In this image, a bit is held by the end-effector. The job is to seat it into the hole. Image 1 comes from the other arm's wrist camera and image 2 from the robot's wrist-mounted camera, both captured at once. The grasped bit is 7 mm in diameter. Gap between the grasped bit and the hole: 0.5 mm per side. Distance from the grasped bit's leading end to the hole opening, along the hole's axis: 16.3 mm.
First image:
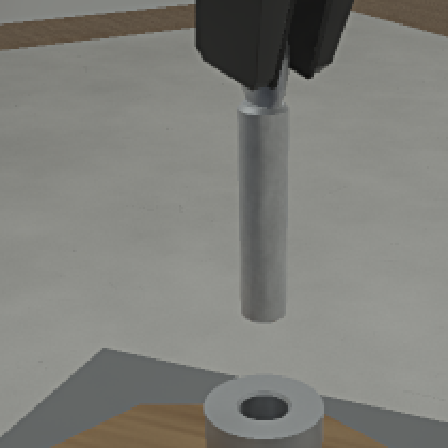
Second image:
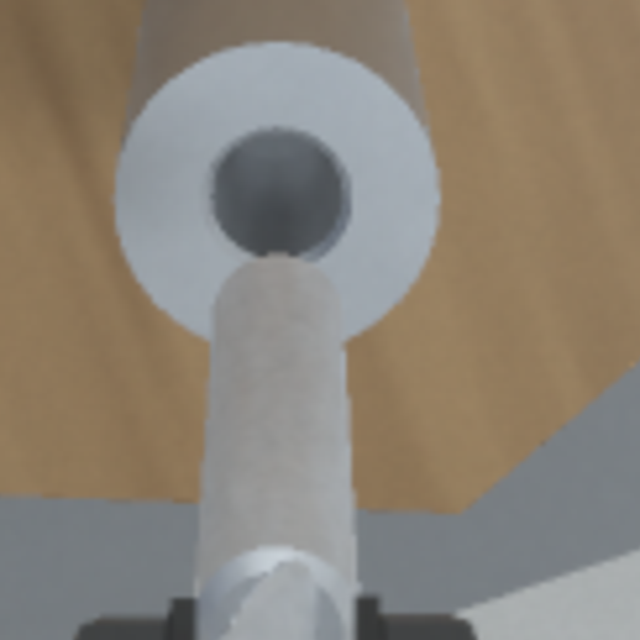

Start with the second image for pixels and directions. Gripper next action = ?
It's lined up and straight, so slide it straight in.
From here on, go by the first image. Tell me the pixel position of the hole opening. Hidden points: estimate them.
(264, 405)
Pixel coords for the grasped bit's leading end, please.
(263, 315)
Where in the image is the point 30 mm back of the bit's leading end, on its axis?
(263, 114)
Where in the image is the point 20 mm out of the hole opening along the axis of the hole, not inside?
(264, 293)
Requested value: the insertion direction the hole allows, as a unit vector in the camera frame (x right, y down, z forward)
[-0.02, 0.82, 0.58]
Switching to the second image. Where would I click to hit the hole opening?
(277, 199)
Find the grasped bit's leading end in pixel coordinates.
(277, 311)
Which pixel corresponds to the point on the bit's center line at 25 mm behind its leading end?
(276, 552)
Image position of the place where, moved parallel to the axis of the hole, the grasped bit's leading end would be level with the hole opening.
(276, 198)
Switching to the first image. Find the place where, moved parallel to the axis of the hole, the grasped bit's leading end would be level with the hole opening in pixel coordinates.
(263, 405)
